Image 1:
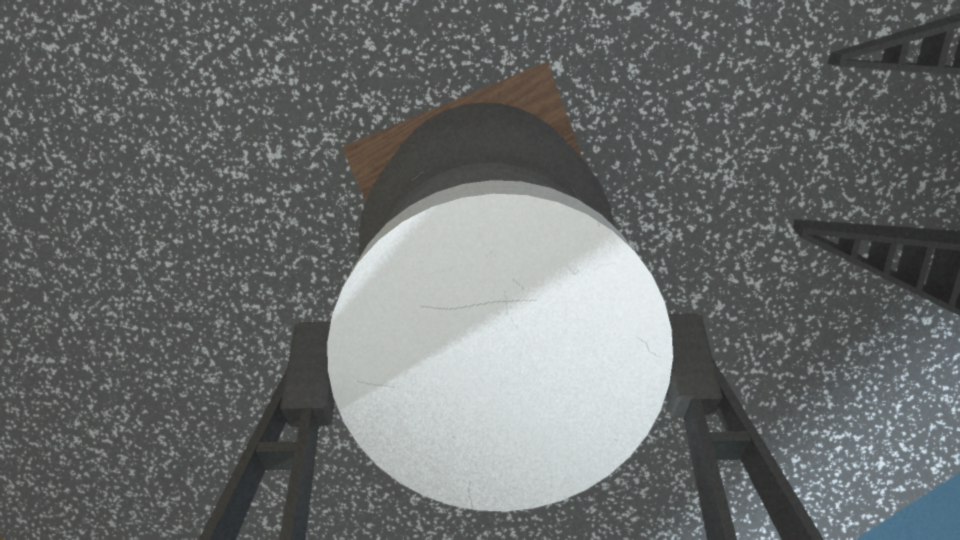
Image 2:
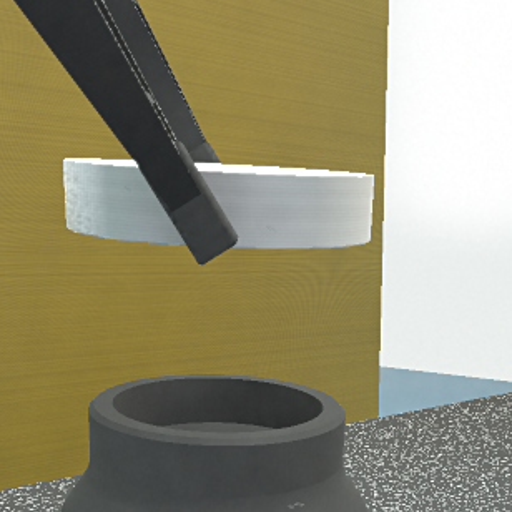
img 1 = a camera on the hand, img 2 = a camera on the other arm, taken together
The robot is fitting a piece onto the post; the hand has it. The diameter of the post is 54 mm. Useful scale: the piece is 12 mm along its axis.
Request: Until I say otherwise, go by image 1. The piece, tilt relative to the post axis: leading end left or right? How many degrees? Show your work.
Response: Leading end at [498, 336]
10 mm back along its center line: [499, 358]
If it were straight, that would be at [499, 358]
The difference has a component of 0.1 px left
At about 5.79 px/mm, that's 0.1 / 5.79 = 0.0 mm
Its tail end leans asin(0.0 / 10) = 0° that way
=> 0°
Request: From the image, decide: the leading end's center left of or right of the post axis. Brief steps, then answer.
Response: Leading end at [498, 336], post at [488, 280]
Gap along the axis ≈ 34.7 mm
Pushed straight on, it lands at [493, 279]
Its miss has a component of 5.5 px right
Scale that way ≈ 4.33 px/mm
Offset = 5.5 / 4.33 = 1.3 mm
=> Right
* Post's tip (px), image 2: [219, 402]
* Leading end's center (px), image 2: [221, 232]
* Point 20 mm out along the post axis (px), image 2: [220, 307]
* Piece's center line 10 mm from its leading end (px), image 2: [221, 178]
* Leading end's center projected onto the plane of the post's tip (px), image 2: [219, 404]
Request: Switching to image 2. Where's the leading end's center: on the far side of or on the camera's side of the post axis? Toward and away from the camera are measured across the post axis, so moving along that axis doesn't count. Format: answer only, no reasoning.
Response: Camera's side
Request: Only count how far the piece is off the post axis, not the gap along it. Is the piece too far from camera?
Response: No
